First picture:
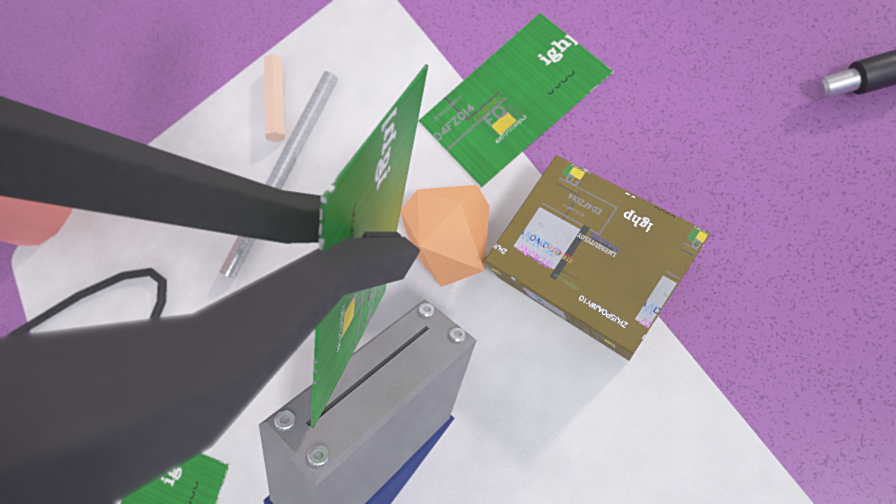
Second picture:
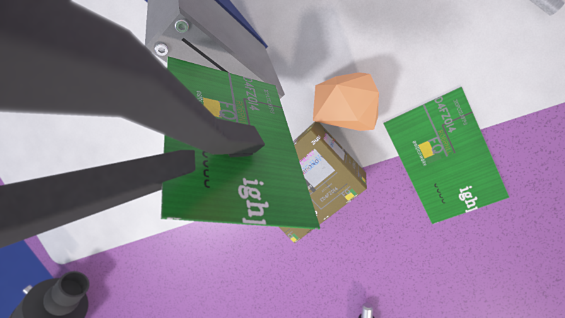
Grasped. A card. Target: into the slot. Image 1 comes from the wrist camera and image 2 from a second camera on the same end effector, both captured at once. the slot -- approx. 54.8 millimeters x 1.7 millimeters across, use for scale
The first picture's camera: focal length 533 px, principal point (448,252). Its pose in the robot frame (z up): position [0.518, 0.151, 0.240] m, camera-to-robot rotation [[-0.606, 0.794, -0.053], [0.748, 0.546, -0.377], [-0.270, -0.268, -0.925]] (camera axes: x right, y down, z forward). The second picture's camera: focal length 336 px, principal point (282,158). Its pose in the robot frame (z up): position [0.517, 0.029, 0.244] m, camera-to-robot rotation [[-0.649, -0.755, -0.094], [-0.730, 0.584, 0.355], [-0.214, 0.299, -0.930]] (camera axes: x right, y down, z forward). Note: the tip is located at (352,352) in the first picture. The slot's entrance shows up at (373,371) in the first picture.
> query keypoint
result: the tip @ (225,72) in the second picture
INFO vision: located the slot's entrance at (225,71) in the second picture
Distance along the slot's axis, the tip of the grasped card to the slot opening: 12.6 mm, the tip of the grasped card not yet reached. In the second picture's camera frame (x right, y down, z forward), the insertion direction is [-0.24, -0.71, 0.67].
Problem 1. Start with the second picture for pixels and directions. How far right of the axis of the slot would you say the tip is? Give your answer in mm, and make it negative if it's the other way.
-0.3

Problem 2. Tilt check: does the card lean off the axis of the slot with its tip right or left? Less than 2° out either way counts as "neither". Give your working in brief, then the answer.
Tip at (225,72)
50 mm back along its center line: (236,144)
If it were straight, that would be at (241,141)
The difference has a component of 5.6 px left
At about 2.6 px/mm, that's 5.6 / 2.6 = 2.2 mm
Its tail end leans asin(2.2 / 50) = 3° that way, so its tip points right
Answer: right

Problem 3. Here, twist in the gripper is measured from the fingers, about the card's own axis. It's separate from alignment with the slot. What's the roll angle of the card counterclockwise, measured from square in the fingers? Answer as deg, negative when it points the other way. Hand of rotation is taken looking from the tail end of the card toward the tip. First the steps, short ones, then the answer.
Across its tip, its midline runs from (170,57) to (272,85)
Square in the fingers, that would run from (180,38) to (261,99)
So it's rolled about 24° counterclockwise
Answer: +24

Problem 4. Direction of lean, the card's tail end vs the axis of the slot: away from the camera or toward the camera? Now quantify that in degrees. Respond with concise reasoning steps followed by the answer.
If it were straight, the card would be seen about 32° from end-on
It's seen about 33° from end-on
Its tail end leans 33 - 32 = 1° away from the camera, so its tip points toward the camera
Answer: away, 1°

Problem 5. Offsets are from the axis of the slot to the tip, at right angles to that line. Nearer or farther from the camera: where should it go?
farther

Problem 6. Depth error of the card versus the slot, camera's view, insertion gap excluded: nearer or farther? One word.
nearer

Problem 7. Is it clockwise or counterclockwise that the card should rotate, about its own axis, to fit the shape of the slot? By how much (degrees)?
clockwise, 24°

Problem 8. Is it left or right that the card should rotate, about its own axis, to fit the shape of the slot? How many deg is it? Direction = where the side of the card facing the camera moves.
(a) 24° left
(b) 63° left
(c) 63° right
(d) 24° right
d

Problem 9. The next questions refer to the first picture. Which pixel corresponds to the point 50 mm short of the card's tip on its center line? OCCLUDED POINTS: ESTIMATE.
(367,242)

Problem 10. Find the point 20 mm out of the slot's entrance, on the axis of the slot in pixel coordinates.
(378,335)

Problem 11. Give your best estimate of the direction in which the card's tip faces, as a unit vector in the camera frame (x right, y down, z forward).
[-0.20, 0.68, 0.71]

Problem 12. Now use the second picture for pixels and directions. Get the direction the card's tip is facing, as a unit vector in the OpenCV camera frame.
[-0.20, -0.73, 0.65]

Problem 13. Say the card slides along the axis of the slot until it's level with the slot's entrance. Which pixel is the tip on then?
(222,59)

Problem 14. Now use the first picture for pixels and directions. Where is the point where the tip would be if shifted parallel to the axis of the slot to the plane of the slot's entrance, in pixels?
(350,374)
